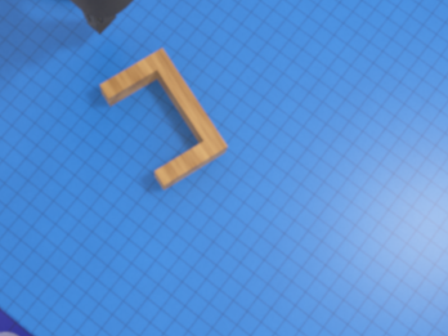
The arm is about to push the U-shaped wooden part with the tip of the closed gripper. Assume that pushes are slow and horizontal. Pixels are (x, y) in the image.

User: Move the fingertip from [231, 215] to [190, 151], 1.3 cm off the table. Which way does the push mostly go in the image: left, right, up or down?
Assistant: up

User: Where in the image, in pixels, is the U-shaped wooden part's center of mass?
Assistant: [171, 113]

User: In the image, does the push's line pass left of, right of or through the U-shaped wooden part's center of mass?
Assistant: Through it

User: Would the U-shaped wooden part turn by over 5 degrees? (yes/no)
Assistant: no
